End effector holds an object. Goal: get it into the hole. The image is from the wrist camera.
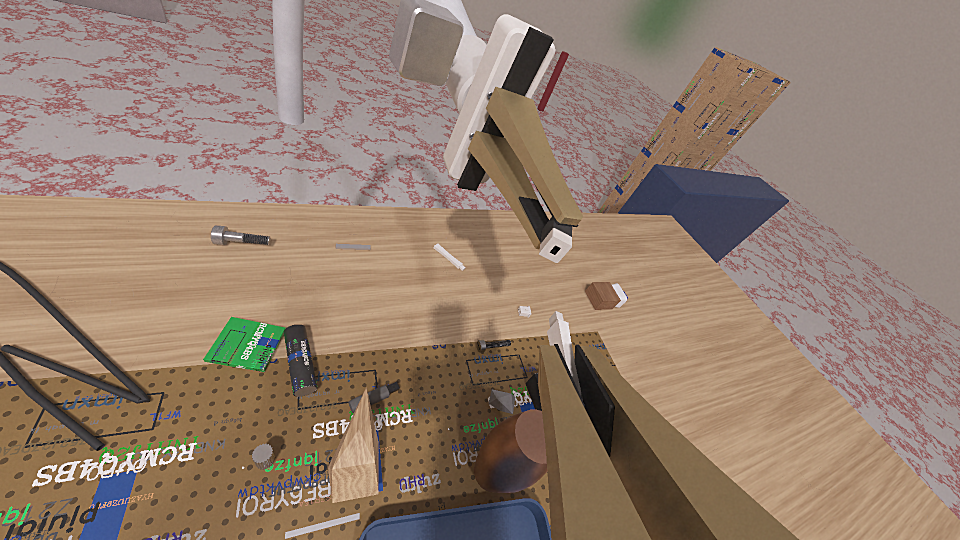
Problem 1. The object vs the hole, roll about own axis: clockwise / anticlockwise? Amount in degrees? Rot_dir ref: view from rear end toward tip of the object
Hard to tell from this view: somewhere between 10 degrees clockwise and 19 degrees anticlockwise. I'd look again from closer, or from another side.
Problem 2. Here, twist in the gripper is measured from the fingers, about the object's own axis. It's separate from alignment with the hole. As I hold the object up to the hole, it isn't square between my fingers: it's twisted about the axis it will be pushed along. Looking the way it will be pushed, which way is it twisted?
Clockwise
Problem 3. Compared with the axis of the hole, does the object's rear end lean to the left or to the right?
right
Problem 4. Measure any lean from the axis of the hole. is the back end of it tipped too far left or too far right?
right
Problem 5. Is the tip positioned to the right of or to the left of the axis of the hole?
right
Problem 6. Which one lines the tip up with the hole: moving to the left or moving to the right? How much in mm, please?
2.2 mm left
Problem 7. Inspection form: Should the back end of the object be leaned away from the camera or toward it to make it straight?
The back end should be leaned 5° away from the camera.
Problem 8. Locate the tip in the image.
[555, 316]
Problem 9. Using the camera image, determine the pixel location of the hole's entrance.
[555, 250]
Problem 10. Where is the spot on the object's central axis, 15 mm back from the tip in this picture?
[559, 340]
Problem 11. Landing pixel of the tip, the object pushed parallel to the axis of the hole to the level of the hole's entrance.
[559, 251]
